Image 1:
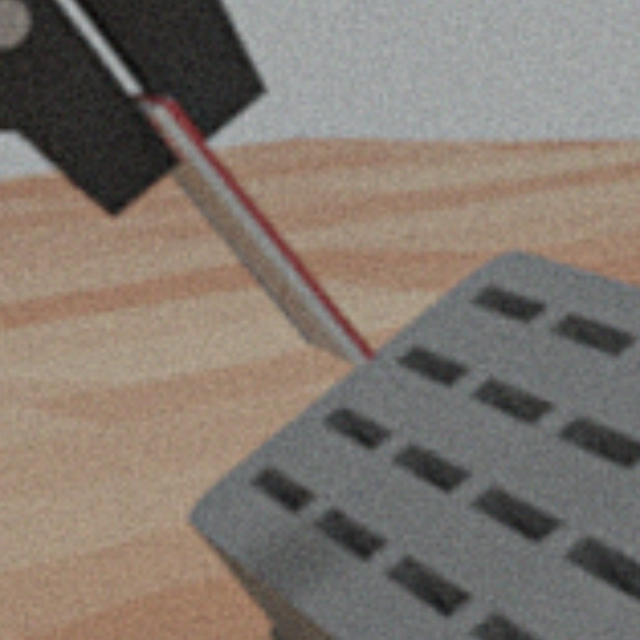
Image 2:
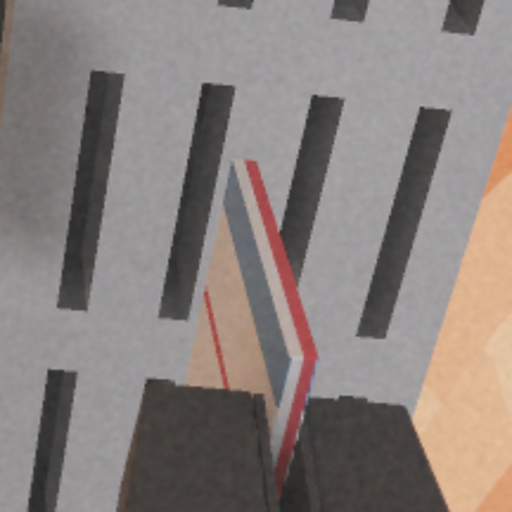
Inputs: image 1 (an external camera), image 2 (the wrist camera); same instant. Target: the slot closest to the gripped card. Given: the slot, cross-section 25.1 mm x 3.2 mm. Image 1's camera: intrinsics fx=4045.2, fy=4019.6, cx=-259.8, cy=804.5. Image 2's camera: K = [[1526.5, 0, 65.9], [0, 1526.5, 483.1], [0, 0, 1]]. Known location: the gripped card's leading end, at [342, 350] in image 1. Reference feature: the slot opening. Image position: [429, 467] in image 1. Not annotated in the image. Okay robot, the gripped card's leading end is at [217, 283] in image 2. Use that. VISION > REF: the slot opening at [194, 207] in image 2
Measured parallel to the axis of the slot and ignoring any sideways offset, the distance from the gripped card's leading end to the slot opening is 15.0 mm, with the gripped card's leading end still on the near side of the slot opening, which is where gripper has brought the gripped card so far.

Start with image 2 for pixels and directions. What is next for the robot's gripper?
It's lined up and straight, so slide it straight in.
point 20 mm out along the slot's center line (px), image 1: [308, 314]
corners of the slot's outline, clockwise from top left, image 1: [388, 460], [412, 441], [473, 473], [448, 494]
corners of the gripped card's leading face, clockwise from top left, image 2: [231, 157], [256, 160], [204, 397], [182, 395]
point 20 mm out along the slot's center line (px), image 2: [219, 311]
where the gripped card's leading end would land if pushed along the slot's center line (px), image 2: [199, 208]
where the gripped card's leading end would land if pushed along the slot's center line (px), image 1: [432, 464]
